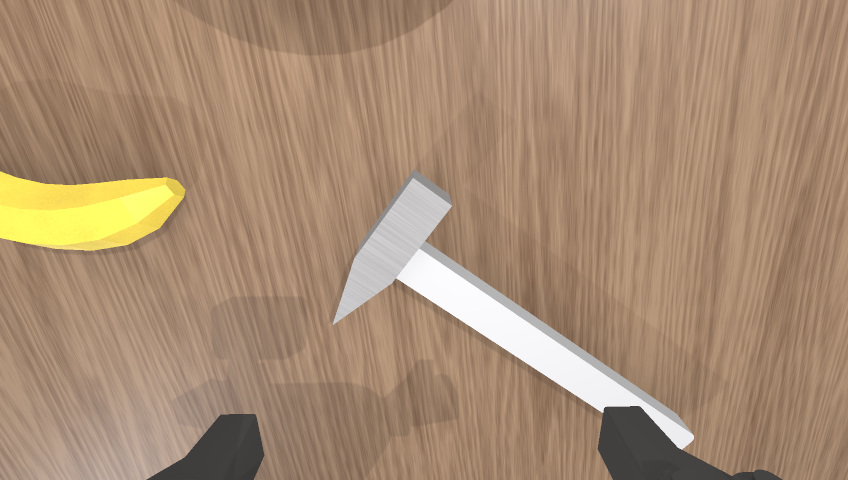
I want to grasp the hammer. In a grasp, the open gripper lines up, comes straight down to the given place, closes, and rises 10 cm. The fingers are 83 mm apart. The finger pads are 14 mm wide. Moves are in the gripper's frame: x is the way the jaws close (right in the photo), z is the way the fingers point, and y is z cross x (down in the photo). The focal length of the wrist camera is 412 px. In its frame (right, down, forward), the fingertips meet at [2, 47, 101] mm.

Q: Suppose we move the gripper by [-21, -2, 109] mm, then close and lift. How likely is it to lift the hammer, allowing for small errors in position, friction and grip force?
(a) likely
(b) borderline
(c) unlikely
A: b

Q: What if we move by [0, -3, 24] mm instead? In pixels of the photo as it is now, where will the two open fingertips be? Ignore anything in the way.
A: [288, 364] and [569, 359]

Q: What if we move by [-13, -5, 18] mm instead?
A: [235, 371] and [530, 365]

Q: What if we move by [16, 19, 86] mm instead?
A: [371, 319] and [553, 315]

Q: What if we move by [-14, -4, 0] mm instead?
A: [198, 423] and [543, 416]
